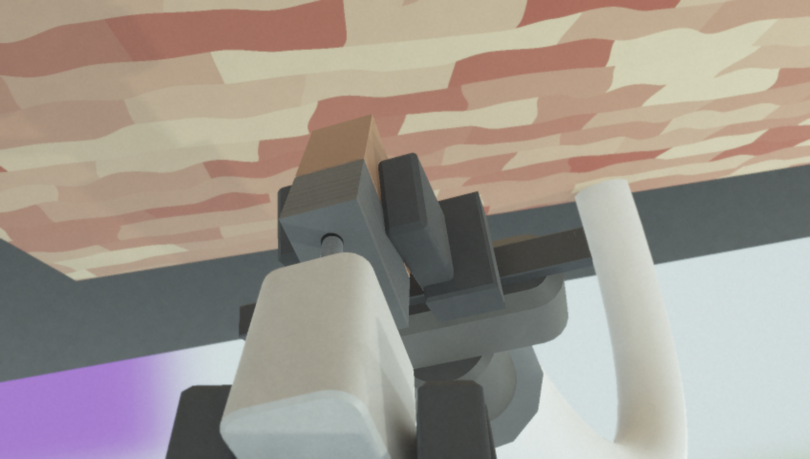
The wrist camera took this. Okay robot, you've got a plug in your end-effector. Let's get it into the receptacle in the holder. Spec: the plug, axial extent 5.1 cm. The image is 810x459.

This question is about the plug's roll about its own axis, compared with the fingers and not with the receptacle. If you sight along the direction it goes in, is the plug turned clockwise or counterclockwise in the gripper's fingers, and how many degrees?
Counterclockwise, 16 degrees
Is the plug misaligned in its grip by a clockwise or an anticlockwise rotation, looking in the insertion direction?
Anticlockwise
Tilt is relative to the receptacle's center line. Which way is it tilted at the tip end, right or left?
left
